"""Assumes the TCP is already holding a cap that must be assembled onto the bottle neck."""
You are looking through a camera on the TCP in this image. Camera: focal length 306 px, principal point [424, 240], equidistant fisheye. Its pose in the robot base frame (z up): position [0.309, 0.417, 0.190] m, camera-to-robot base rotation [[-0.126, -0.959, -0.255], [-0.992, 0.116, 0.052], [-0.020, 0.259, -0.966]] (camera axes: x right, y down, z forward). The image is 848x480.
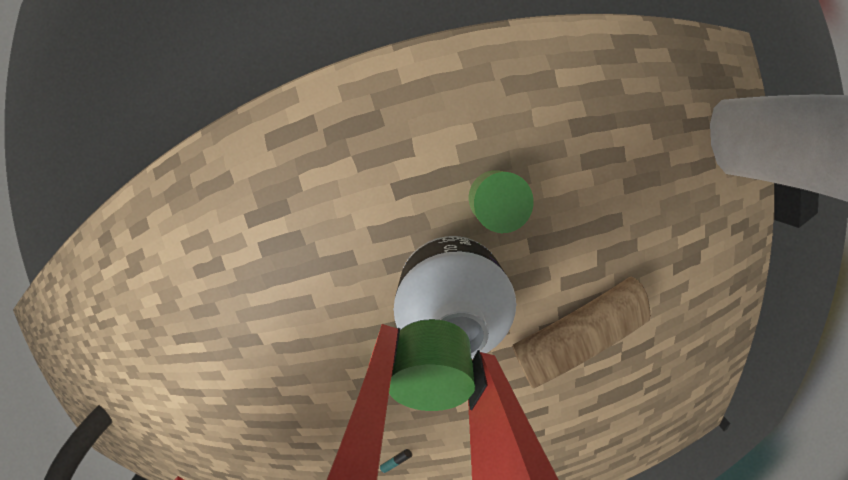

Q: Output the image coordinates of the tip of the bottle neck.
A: [459, 337]
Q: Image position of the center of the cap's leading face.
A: [431, 345]
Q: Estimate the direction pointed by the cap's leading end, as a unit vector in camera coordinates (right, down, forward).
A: [0.03, -0.48, 0.88]
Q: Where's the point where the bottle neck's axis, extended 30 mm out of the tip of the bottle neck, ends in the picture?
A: [465, 376]
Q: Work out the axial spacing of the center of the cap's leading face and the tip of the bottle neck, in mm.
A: 11.2 mm
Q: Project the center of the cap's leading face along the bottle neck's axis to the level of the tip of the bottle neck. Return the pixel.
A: [431, 332]
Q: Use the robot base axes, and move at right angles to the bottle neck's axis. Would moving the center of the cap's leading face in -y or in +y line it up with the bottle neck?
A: -y
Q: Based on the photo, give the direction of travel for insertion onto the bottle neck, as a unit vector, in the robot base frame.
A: [0.00, 0.00, -1.00]
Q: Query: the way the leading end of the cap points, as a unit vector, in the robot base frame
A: [0.23, -0.04, -0.97]
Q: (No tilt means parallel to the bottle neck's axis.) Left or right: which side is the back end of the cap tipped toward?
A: Left
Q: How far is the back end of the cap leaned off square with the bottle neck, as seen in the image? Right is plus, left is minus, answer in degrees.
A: -2°
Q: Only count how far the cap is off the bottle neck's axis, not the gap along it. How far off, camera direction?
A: 4.1 mm too close to the camera.
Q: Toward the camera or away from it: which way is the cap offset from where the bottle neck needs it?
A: Toward
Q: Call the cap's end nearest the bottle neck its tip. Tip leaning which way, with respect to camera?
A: Toward the camera.
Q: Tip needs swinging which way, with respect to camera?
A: Away from the camera.
